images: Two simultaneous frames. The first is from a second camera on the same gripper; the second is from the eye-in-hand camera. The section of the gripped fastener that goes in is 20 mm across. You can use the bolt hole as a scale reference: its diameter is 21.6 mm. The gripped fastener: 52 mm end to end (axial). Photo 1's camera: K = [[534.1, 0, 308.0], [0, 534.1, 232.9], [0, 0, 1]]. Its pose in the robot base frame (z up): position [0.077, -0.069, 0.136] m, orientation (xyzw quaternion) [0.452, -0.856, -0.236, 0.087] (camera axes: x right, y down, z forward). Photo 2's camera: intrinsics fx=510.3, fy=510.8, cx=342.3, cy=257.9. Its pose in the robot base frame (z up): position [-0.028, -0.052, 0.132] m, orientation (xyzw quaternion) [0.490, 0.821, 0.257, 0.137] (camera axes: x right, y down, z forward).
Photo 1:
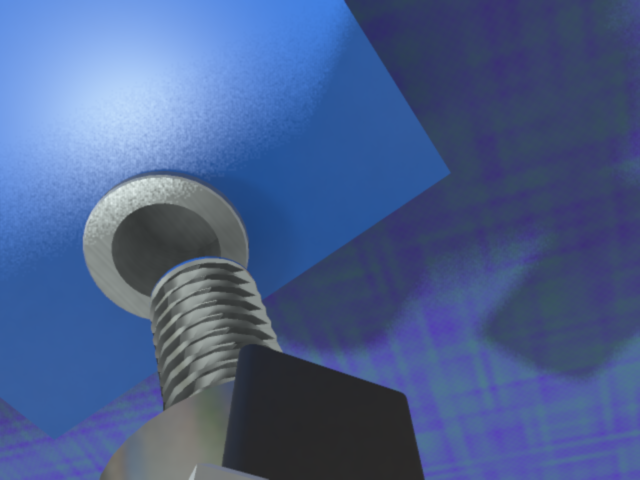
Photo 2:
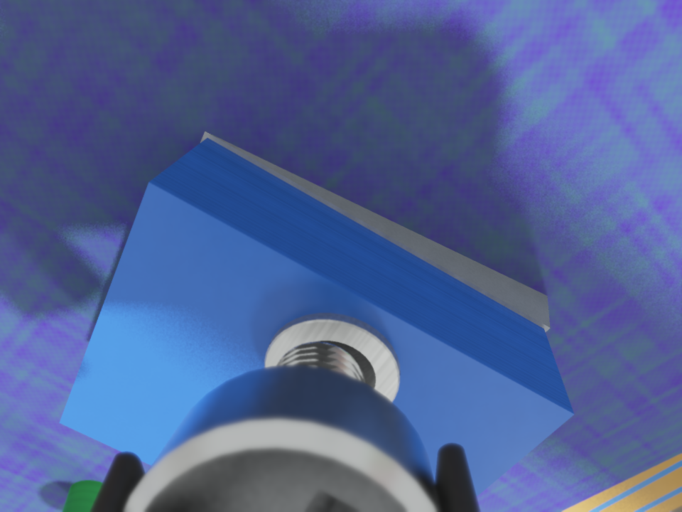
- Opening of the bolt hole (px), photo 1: (166, 253)
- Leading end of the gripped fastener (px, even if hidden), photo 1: (203, 296)
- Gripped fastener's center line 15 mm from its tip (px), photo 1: (219, 357)
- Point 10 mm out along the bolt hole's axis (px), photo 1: (158, 276)
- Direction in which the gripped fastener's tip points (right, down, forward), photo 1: [-0.32, -0.56, 0.76]
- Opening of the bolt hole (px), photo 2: (330, 376)
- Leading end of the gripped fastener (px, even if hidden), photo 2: (318, 384)
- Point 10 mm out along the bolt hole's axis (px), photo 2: (323, 407)
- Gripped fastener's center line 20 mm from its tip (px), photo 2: (308, 434)
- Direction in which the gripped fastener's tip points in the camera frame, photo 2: [0.03, -0.18, 0.98]
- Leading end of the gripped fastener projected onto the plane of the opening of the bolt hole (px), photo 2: (327, 347)
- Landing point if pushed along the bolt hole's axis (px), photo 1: (209, 266)

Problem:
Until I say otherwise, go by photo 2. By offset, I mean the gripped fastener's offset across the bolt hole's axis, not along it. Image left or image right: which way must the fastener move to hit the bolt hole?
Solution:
Image right

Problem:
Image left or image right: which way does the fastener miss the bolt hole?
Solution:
Image left

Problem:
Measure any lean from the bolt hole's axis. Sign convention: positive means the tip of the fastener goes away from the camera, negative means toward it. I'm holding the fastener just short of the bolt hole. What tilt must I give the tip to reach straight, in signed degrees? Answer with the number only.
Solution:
-19

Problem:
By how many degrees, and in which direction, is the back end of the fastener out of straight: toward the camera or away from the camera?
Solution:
19°, toward the camera

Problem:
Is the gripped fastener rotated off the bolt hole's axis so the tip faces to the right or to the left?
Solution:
Left

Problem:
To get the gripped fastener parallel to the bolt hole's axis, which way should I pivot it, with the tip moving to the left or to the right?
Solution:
Right

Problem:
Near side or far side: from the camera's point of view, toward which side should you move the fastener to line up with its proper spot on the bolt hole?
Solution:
Far side

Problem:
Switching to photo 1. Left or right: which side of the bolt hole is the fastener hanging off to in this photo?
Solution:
right
